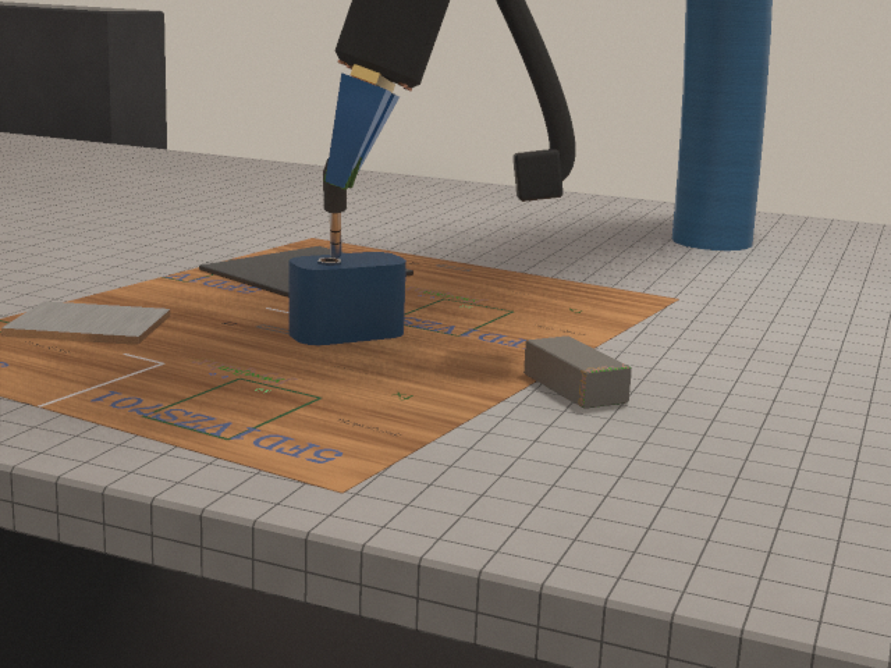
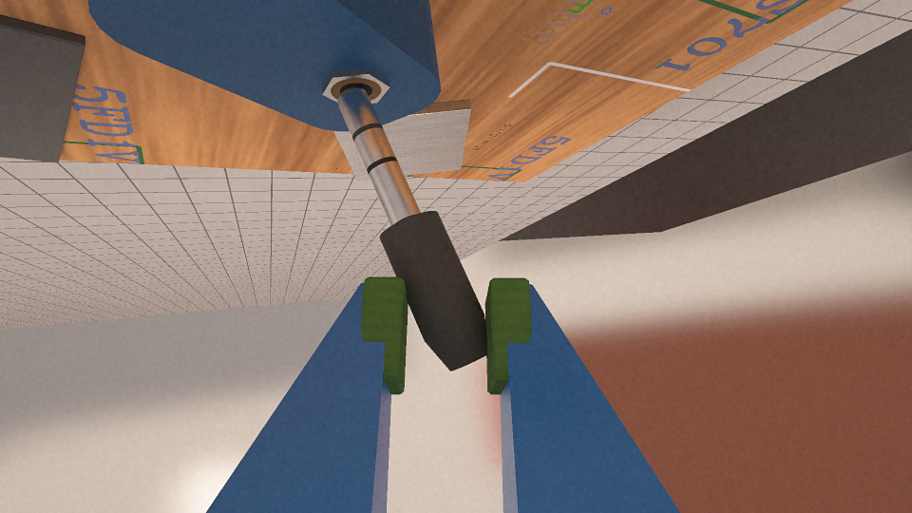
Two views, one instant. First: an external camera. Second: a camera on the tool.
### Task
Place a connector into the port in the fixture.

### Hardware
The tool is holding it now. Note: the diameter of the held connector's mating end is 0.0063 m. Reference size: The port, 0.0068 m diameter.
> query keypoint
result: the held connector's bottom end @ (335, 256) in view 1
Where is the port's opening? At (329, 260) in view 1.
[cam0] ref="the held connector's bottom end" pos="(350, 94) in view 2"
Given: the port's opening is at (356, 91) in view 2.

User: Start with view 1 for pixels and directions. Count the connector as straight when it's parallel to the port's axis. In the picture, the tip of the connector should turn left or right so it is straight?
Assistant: left
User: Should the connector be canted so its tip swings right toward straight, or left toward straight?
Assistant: Left
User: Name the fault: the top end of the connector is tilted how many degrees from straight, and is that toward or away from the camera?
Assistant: 17 degrees toward the camera
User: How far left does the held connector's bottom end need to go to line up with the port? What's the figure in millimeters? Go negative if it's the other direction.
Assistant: 3.5
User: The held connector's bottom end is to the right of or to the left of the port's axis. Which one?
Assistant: Right
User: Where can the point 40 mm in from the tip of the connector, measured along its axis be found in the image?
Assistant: (334, 191)
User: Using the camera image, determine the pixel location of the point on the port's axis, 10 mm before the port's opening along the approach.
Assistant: (329, 242)
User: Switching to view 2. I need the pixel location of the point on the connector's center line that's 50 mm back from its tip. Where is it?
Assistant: (451, 320)
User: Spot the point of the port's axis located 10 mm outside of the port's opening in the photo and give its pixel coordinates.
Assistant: (360, 135)
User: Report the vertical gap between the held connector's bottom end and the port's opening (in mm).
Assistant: 2.3 mm
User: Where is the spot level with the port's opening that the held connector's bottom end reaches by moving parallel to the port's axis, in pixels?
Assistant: (349, 83)
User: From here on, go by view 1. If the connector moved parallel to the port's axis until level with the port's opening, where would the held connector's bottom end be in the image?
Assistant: (335, 260)
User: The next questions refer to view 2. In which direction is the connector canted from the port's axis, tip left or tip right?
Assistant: Left
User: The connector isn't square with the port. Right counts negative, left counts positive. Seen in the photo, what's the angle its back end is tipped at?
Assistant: -17°
